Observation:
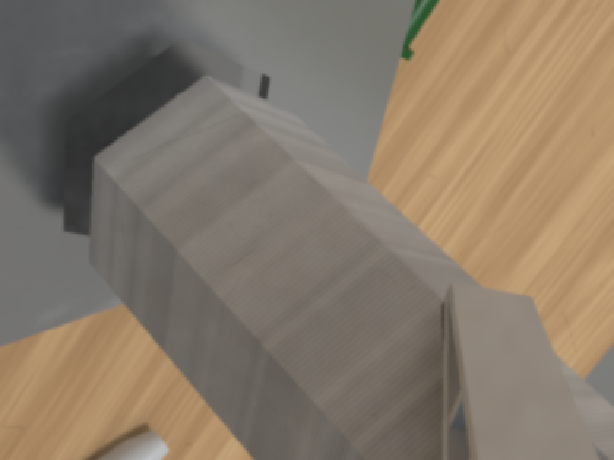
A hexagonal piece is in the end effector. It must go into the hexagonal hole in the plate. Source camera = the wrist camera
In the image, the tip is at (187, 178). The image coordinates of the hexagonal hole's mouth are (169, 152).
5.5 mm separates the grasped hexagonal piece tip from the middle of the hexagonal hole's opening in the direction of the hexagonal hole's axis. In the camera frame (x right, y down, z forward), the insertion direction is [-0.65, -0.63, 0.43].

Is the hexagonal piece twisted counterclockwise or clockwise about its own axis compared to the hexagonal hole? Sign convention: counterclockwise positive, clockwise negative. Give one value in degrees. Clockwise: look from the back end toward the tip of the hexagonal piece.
0
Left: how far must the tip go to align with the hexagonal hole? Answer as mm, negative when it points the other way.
-0.9
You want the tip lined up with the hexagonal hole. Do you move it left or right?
right
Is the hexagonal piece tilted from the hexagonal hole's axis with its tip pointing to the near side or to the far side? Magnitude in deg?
1 degree to the near side
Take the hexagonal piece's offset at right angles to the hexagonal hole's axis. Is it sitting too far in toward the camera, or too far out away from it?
Too far out away from it
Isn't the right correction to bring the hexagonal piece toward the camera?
Yes
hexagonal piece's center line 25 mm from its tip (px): (286, 282)
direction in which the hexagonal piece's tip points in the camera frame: [-0.65, -0.63, 0.42]
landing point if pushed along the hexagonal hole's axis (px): (167, 158)
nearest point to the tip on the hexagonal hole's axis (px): (189, 172)
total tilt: 1 degree
